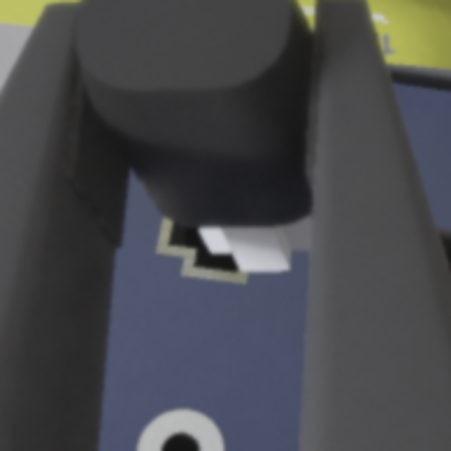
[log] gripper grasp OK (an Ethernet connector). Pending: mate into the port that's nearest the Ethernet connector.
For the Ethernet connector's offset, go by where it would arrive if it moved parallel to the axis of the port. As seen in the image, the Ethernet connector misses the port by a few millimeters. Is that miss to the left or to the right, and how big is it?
To the right, 4.9 mm

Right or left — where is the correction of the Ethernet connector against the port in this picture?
Left

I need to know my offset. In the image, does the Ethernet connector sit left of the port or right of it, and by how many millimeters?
Right of it, 4.9 mm

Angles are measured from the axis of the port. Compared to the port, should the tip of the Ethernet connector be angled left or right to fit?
Left.

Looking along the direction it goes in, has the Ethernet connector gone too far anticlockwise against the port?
Yes

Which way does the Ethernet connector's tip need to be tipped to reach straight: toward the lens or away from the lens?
Away from the lens, by 2°.

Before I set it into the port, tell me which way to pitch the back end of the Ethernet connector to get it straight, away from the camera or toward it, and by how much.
Toward the camera by 2°

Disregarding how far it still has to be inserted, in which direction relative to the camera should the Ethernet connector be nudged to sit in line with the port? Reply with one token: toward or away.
away
